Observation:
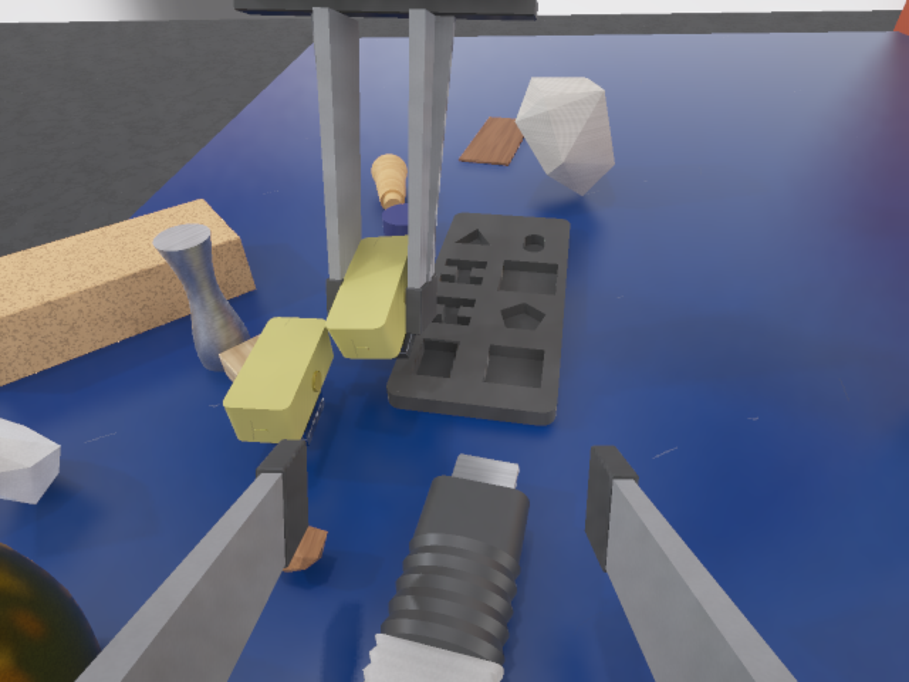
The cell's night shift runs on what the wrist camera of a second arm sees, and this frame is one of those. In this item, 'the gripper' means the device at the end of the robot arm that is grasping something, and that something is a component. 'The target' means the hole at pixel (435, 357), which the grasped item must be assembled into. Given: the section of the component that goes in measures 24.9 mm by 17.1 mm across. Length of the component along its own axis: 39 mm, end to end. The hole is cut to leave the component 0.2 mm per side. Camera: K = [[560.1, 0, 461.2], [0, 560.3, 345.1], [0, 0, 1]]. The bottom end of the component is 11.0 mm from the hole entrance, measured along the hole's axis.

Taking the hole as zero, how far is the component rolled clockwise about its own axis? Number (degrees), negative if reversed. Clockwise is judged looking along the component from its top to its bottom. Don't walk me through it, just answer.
1
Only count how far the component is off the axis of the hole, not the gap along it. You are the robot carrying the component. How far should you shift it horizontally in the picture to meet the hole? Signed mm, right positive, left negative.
+16.9 mm
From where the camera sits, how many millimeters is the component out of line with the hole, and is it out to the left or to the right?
16.9 mm, to the left
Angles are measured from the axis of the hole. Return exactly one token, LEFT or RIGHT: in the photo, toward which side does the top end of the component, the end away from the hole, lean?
LEFT
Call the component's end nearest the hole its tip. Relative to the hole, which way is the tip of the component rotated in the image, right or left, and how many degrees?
Right, 12 degrees
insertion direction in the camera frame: [0.02, 0.76, 0.65]
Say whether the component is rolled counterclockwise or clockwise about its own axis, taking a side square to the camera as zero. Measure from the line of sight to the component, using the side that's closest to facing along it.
clockwise
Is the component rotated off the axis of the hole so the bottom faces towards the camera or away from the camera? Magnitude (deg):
away, 8°
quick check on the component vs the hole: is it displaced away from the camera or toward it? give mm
away from the camera, 3.2 mm
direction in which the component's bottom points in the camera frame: [0.21, 0.62, 0.75]
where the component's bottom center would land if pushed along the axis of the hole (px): (400, 356)
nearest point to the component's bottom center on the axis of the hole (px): (434, 339)
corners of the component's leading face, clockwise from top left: (388, 320), (420, 319), (408, 358), (376, 358)
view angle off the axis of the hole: 48°
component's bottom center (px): (398, 338)
